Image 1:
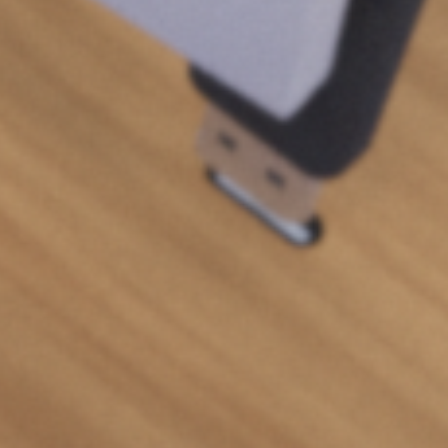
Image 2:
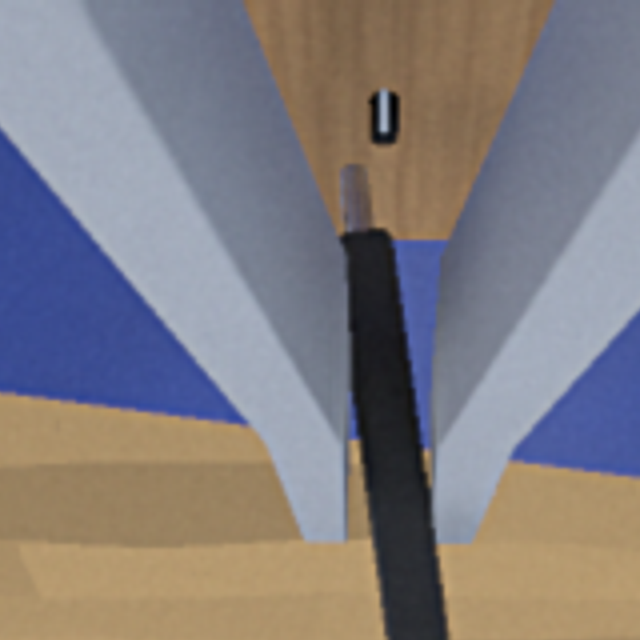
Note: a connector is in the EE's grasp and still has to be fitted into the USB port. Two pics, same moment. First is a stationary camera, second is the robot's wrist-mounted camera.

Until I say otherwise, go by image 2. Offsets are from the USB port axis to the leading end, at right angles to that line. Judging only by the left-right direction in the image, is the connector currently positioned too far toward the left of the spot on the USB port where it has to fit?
Yes

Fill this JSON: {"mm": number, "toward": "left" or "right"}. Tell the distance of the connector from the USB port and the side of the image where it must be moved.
{"mm": 2.9, "toward": "right"}

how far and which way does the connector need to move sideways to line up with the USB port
2.9 mm right

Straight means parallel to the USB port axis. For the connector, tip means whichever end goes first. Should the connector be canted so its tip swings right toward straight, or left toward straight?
Right

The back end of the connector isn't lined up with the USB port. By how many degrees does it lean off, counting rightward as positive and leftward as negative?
+7°

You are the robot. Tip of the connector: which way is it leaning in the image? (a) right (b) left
b
